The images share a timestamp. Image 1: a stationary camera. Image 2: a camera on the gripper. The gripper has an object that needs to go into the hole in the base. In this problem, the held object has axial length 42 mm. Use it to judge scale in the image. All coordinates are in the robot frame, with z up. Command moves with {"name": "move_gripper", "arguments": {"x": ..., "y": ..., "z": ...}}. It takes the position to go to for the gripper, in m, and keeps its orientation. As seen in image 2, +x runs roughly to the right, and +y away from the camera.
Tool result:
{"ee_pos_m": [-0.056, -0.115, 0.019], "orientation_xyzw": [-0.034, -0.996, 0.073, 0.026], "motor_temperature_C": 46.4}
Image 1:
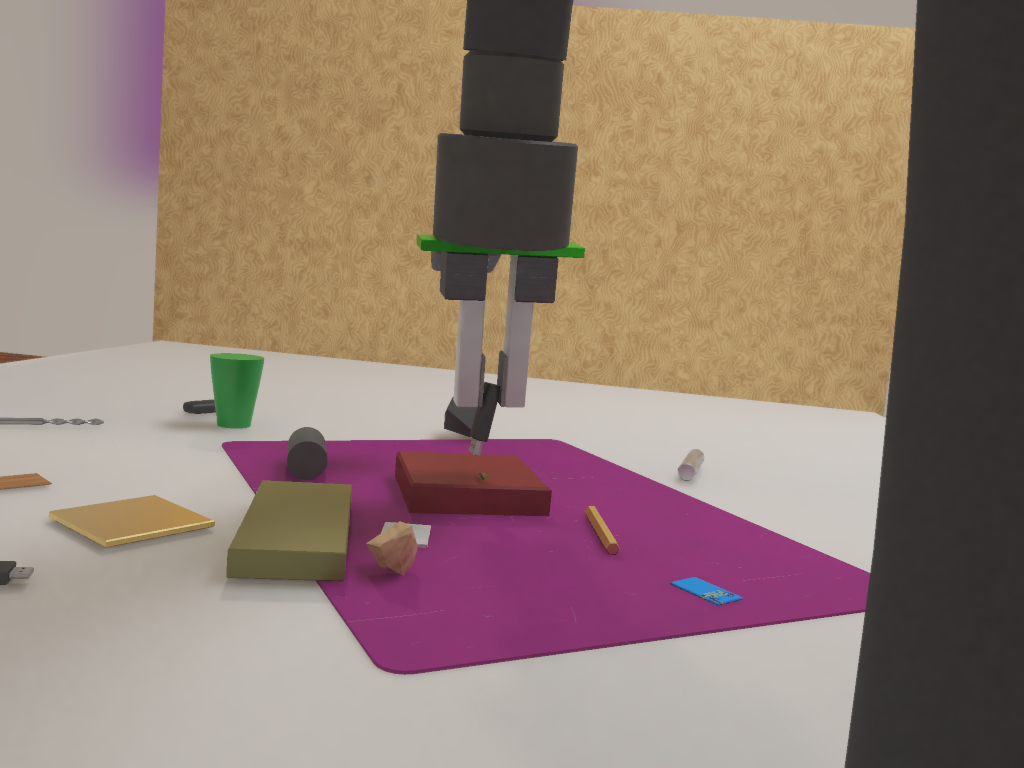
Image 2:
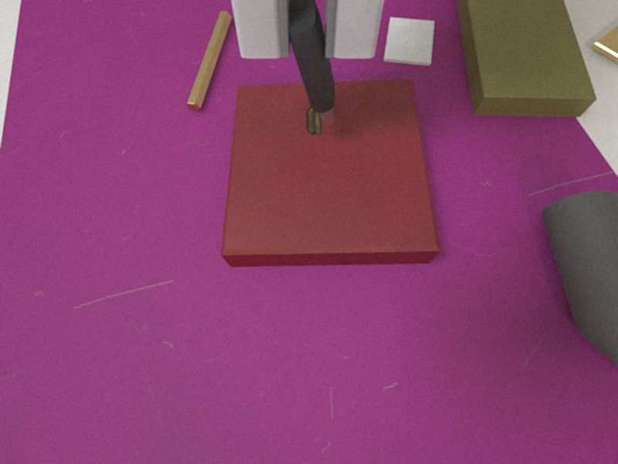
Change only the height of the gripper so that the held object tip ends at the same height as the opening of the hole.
{"name": "move_gripper", "arguments": {"x": -0.056, "y": -0.115, "z": 0.007}}
